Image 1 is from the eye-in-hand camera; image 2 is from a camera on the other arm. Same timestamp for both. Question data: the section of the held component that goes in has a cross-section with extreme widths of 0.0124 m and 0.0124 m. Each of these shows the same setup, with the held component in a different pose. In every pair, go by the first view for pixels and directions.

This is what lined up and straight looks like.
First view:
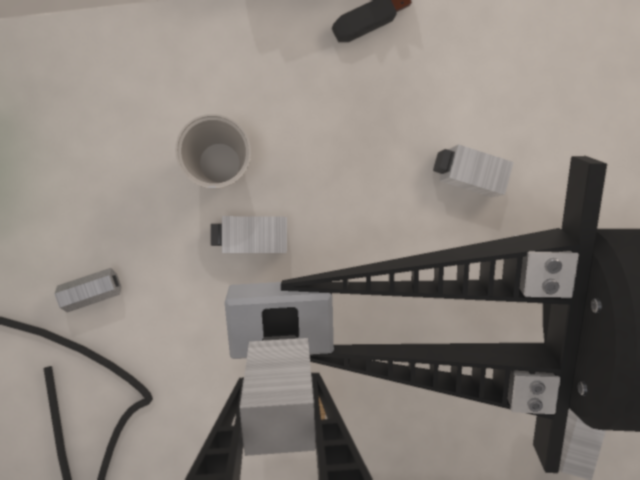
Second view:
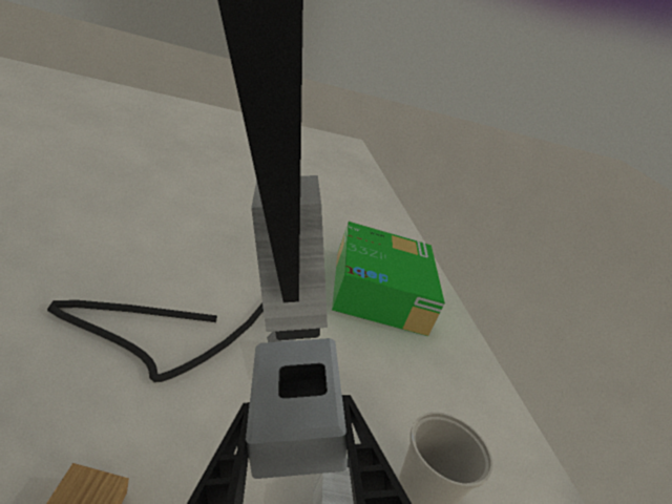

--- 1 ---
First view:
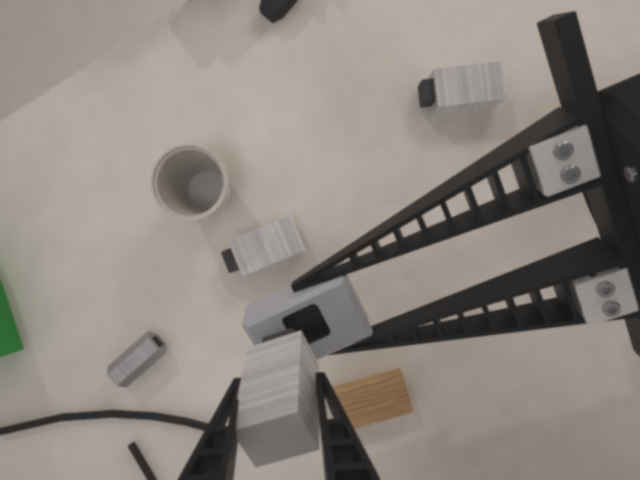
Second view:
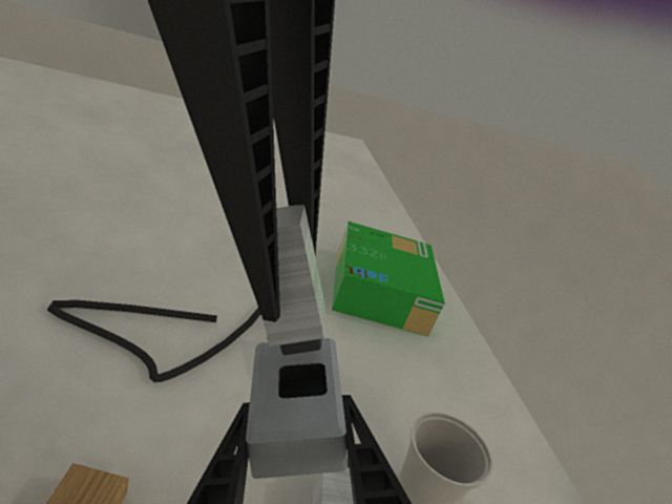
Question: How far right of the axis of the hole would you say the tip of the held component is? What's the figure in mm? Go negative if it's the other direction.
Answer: -8.3
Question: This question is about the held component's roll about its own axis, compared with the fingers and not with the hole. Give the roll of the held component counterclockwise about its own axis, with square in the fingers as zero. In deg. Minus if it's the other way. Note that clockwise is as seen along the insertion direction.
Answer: 21
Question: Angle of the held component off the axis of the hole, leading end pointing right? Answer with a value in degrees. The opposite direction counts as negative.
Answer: 3
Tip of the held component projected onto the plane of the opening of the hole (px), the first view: [284, 334]
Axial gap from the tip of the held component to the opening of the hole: 7.4 mm

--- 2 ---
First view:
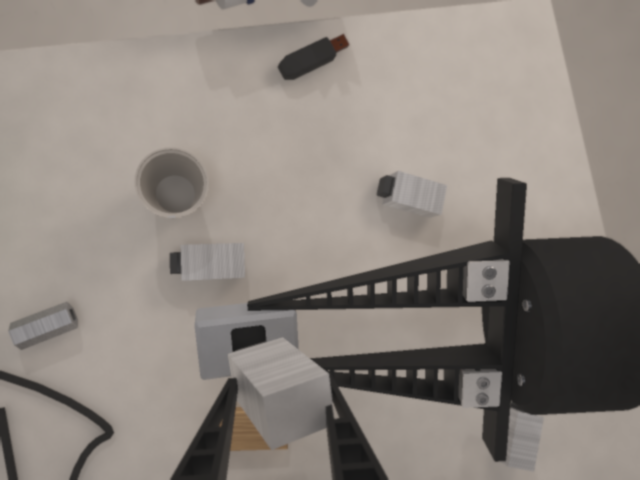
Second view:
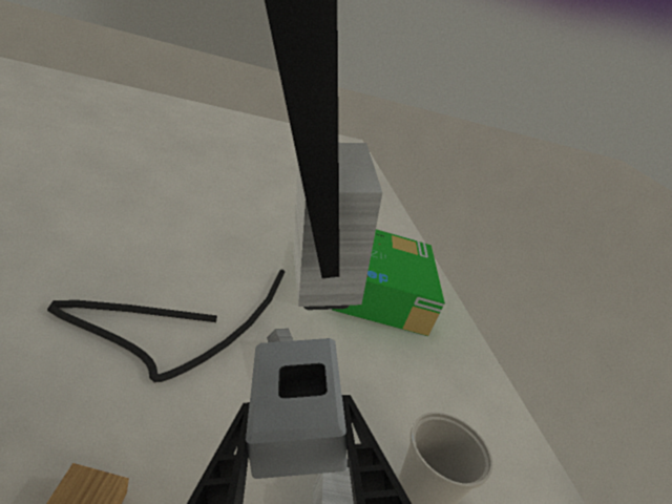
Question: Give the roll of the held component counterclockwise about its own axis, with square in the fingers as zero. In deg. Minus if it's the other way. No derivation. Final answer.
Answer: 5
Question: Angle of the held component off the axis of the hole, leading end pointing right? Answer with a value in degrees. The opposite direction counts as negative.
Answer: -15
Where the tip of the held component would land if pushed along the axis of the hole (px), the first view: [248, 325]
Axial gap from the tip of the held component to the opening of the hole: 30.9 mm

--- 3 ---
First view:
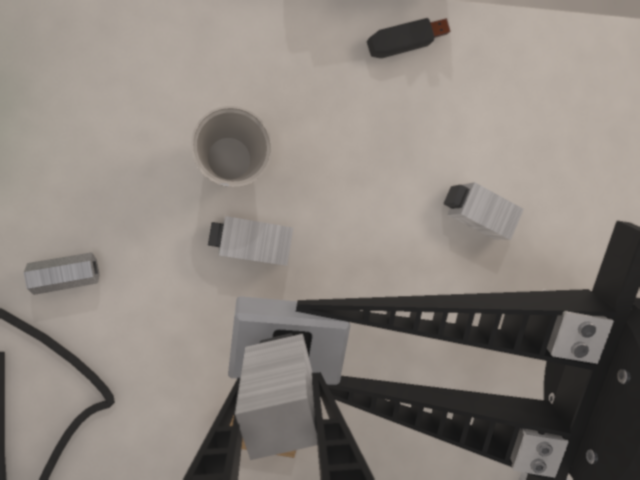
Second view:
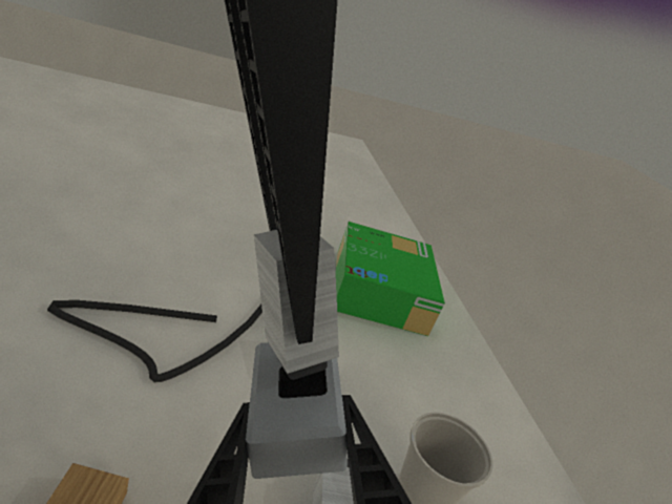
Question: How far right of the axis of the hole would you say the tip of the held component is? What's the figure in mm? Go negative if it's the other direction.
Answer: -4.1
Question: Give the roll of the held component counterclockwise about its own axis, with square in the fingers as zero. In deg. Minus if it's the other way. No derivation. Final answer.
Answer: 10
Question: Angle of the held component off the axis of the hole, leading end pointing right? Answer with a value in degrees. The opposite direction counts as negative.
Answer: 3
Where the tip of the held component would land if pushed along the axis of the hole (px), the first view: [279, 346]
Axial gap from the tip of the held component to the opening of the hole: 2.8 mm

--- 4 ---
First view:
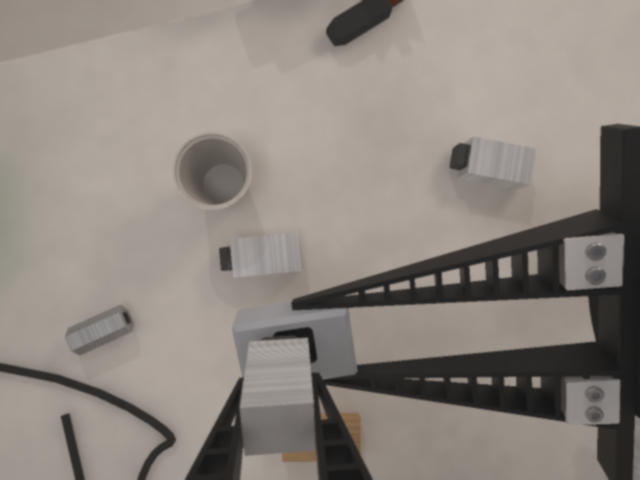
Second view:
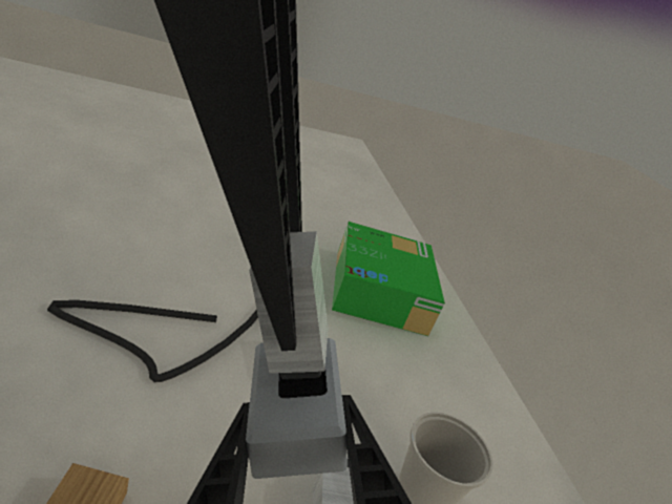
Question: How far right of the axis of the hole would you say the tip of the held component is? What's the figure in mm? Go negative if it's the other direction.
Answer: -5.5
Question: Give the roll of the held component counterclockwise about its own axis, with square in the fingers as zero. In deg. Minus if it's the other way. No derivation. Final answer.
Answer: 0
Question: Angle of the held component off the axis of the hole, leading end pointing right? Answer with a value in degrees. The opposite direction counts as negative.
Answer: -2
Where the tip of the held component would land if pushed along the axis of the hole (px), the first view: [280, 349]
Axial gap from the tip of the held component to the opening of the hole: 1.2 mm
